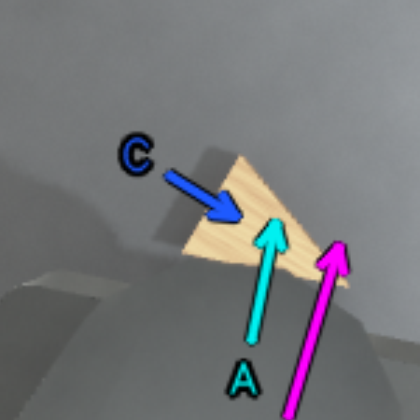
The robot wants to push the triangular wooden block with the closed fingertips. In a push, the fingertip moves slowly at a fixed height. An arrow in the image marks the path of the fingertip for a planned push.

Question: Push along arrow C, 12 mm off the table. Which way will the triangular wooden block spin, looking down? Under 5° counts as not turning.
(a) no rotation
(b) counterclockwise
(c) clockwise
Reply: a
